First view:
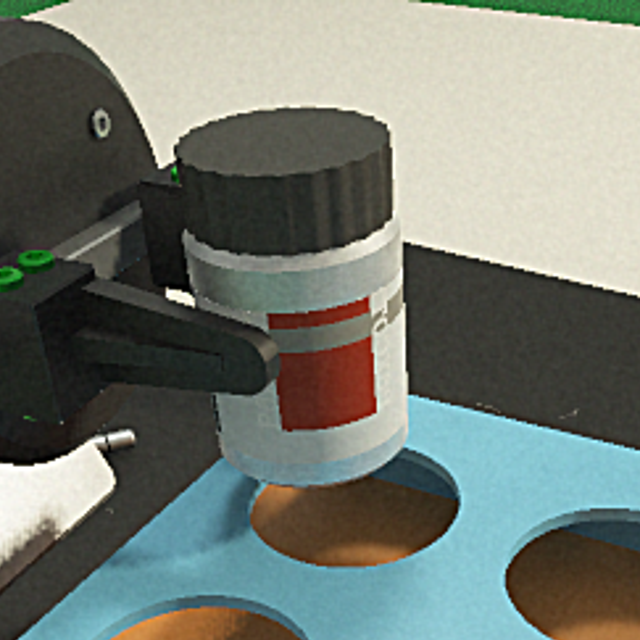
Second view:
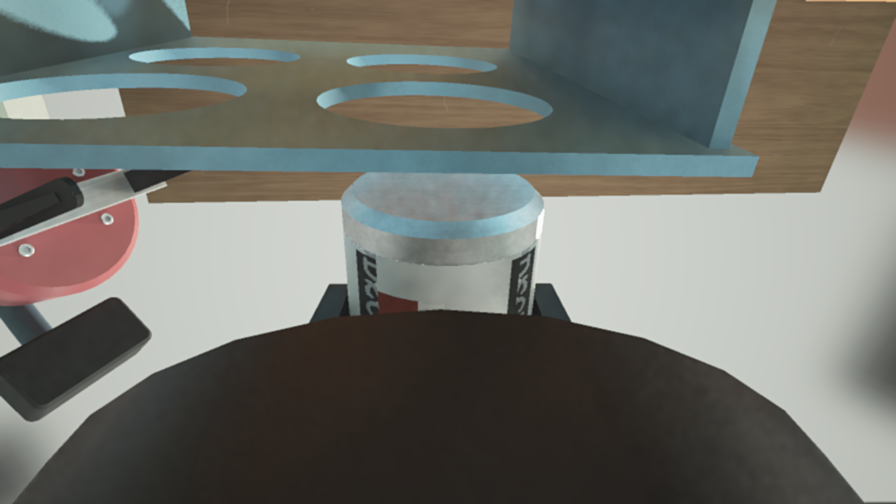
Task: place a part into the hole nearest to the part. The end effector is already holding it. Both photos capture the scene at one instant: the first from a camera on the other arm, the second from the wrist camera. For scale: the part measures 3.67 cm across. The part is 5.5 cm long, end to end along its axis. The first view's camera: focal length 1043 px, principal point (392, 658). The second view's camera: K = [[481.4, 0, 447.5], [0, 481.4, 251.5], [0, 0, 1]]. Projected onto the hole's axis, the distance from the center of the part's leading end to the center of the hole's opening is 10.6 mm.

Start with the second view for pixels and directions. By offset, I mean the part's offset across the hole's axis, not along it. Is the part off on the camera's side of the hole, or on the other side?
the camera's side
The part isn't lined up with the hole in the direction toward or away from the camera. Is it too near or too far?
Too near
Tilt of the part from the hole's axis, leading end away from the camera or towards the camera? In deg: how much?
Away, 1 degree
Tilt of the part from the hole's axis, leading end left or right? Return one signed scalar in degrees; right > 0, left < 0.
-1
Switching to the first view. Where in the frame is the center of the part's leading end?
(314, 441)
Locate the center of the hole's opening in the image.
(354, 500)
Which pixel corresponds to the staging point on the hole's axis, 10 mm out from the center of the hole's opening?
(350, 457)
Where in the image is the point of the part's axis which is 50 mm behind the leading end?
(286, 174)
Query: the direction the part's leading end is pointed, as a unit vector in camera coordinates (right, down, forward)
[0.04, 0.73, 0.68]
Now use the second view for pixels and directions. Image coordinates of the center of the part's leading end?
(443, 186)
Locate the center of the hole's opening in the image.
(435, 116)
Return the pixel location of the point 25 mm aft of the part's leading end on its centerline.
(440, 302)
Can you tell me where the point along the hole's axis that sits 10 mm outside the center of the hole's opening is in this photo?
(433, 167)
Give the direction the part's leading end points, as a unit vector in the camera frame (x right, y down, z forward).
[0.02, -0.89, -0.45]
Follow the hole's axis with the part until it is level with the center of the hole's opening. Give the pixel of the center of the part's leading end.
(445, 127)
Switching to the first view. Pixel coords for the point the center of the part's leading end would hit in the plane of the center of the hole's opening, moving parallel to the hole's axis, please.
(319, 486)
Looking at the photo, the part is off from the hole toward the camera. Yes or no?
No
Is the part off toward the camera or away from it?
away
